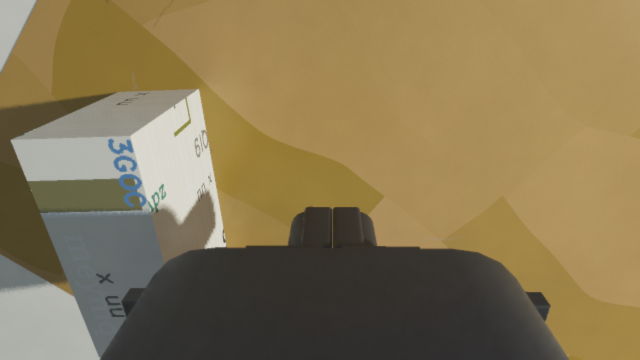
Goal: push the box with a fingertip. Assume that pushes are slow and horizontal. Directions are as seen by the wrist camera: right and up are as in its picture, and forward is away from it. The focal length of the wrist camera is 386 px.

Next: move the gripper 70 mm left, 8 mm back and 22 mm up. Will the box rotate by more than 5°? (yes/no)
yes

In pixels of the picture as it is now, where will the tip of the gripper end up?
[138, 171]

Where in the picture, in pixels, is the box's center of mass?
[151, 216]

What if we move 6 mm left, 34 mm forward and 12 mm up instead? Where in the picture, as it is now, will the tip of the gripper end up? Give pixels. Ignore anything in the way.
[316, 194]

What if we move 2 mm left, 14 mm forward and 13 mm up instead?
[325, 194]

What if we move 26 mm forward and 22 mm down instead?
[330, 270]

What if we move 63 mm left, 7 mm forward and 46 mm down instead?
[174, 342]

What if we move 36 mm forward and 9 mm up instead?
[329, 200]

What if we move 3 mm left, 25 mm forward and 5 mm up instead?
[323, 210]

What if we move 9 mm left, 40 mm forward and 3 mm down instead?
[310, 225]

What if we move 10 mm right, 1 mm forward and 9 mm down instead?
[357, 252]
